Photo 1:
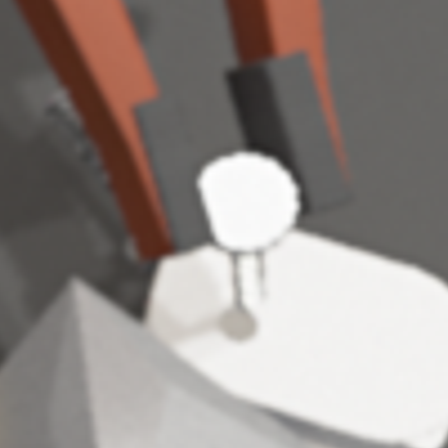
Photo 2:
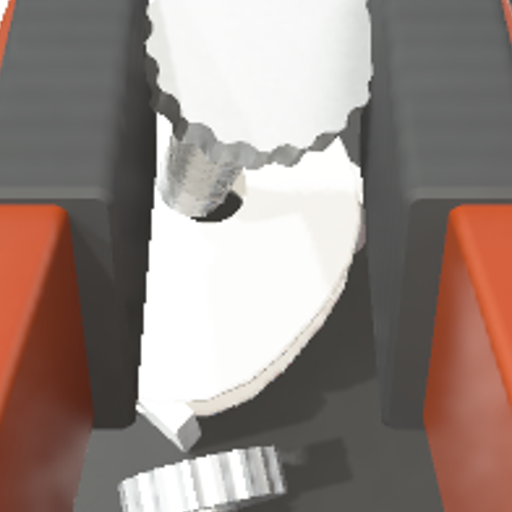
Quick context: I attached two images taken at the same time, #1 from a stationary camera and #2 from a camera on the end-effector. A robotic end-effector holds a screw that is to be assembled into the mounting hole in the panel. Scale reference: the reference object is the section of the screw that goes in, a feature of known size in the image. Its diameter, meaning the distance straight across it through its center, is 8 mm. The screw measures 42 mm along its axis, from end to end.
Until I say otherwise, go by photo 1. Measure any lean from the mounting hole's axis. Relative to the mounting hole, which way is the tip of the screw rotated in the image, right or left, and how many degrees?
Right, 8 degrees

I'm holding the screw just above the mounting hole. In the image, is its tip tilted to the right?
Yes

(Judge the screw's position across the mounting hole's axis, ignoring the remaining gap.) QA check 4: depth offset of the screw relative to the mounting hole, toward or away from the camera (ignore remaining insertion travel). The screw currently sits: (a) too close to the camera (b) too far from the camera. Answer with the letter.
b

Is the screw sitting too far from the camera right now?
Yes

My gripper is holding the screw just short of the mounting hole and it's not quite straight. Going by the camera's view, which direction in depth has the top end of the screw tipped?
Toward the camera
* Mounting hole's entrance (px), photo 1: [238, 325]
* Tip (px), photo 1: [248, 292]
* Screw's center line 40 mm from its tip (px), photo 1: [244, 206]
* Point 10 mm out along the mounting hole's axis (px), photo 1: [246, 301]
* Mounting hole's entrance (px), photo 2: [209, 186]
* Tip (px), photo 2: [191, 183]
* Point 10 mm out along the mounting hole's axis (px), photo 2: [206, 160]
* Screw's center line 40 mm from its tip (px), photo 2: [260, 45]
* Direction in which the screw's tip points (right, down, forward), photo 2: [-0.19, 0.35, 0.92]
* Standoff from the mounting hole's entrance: 9 mm
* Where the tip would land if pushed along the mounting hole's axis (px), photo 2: [194, 205]
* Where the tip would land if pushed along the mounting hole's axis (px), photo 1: [241, 313]

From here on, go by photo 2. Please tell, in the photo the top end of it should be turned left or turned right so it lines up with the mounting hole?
left
